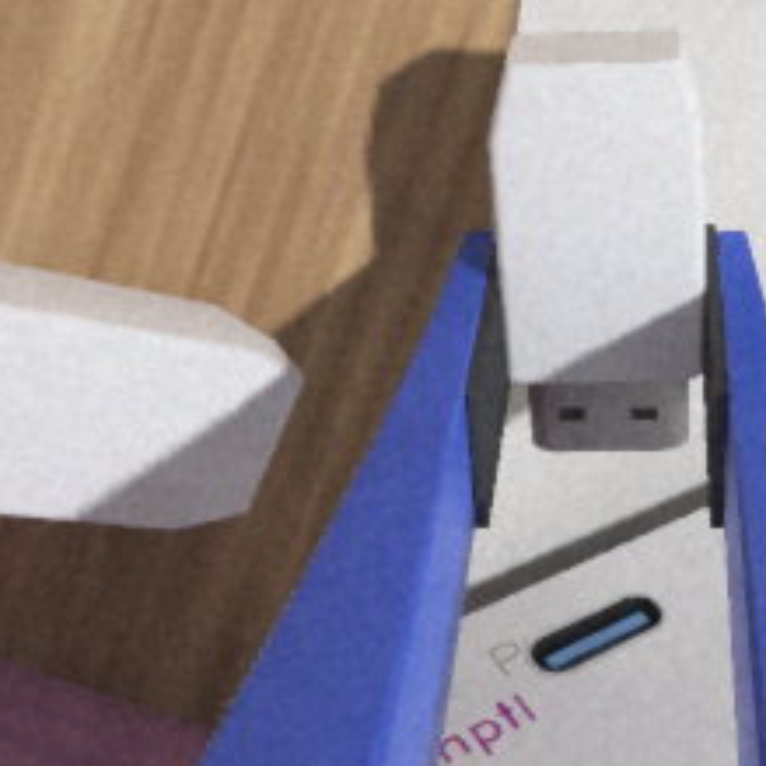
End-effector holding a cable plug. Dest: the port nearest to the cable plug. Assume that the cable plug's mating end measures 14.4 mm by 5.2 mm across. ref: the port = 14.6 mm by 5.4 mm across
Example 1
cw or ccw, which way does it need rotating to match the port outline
ccw
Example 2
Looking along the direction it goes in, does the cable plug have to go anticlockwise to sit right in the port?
Yes
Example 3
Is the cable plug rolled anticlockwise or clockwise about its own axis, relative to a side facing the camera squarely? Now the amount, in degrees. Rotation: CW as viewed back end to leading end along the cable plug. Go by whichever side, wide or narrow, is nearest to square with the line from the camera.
Clockwise, 3 degrees
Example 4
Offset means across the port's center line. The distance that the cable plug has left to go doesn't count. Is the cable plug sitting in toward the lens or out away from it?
in
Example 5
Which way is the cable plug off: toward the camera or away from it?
Toward the camera, 3 mm.
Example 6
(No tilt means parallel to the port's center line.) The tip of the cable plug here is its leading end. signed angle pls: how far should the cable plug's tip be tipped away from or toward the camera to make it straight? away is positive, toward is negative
+3°
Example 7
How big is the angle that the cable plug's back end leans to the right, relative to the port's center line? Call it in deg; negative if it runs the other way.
-1
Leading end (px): (610, 436)
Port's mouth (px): (597, 633)
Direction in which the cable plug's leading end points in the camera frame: [0.02, 0.90, 0.43]
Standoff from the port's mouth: 26 mm
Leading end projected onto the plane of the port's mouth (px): (616, 652)
